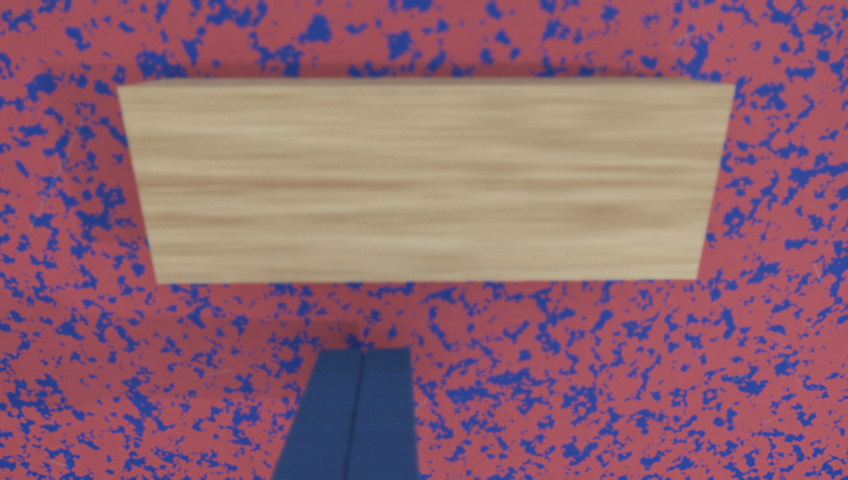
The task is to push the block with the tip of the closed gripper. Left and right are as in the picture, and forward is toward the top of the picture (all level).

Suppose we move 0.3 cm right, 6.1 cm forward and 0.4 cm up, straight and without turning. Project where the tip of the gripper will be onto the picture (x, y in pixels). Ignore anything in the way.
[368, 35]

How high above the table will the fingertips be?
1.3 cm

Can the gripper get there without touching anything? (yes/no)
no

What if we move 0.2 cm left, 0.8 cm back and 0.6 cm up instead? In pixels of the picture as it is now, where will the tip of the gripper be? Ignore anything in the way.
[354, 448]
